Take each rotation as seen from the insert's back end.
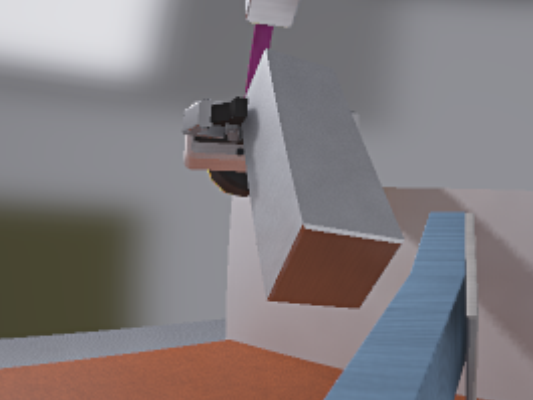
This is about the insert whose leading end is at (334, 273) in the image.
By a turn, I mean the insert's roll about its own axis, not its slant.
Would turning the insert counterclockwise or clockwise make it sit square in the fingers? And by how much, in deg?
Clockwise, 10 deg

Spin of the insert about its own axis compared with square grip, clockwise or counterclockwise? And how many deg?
Counterclockwise, 10 deg

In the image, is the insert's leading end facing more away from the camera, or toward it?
Toward
